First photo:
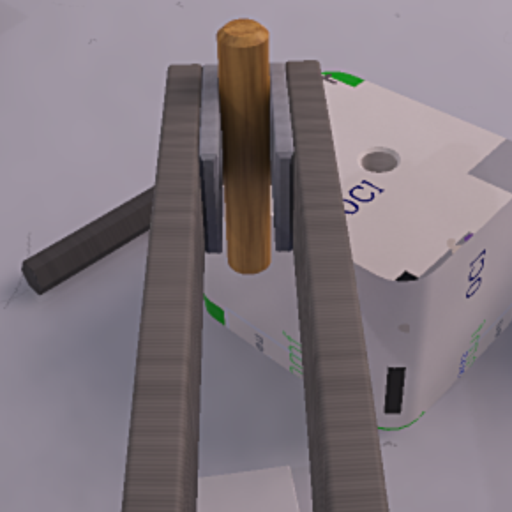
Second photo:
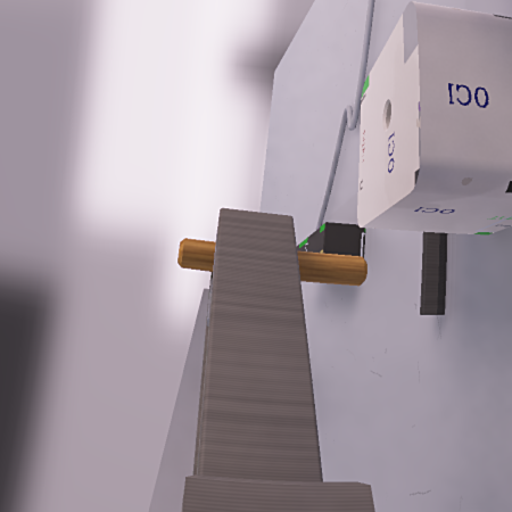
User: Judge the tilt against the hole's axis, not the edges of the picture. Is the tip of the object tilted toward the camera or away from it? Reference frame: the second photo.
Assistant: away

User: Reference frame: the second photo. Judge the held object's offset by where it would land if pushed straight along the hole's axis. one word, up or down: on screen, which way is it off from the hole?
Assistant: down

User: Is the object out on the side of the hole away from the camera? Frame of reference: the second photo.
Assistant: No
